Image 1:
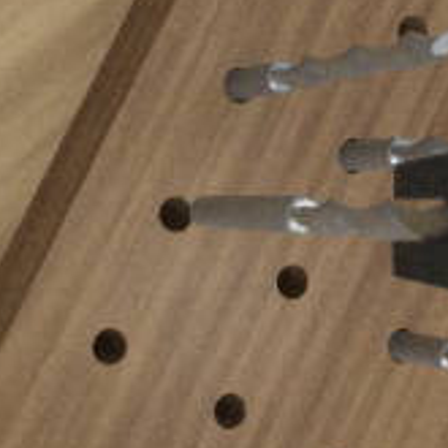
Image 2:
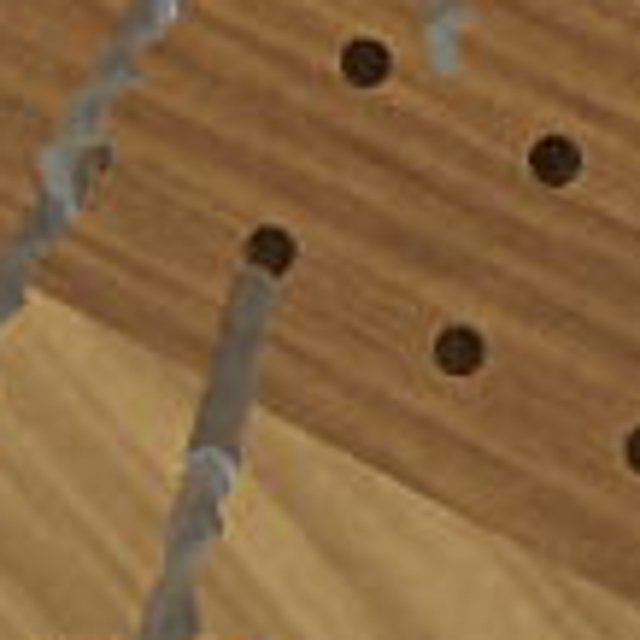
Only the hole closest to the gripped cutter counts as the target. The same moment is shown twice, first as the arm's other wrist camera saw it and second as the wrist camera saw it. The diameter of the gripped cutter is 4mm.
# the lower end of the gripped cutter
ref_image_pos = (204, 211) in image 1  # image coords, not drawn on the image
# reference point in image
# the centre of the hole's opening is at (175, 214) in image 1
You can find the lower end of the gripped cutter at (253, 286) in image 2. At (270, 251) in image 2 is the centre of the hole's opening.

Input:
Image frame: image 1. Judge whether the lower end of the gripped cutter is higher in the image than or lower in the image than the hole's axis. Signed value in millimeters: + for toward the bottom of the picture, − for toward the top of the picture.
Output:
-0.4
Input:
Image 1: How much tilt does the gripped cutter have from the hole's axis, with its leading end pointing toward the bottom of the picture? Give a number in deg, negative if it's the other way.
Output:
-1
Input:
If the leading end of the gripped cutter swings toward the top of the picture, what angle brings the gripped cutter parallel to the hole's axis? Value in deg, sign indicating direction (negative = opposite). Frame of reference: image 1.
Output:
-1
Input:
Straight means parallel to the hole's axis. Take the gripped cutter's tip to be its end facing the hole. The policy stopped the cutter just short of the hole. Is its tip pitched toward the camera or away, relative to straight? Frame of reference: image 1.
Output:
Its tip is pitched away from the camera.
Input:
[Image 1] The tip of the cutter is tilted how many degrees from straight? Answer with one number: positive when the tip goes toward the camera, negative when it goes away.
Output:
-2°
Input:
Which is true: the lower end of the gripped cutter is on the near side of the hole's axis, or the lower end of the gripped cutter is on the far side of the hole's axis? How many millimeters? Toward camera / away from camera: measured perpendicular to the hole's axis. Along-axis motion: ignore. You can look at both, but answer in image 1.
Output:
0.5 mm to the far side
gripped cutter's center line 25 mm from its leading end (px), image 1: (299, 215)
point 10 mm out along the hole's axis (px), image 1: (209, 214)
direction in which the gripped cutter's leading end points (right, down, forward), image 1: [-0.24, -0.04, 0.97]
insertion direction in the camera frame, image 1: [-0.27, -0.03, 0.96]
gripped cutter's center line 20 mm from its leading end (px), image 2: (219, 426)
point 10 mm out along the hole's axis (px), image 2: (254, 307)
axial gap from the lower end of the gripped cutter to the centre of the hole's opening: 7.4 mm
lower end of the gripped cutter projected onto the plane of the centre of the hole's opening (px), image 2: (265, 245)
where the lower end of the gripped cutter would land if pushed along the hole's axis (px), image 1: (179, 211)
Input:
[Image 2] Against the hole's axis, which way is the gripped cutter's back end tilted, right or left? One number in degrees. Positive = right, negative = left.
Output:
1
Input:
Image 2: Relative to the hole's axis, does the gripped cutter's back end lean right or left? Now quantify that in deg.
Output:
1° right
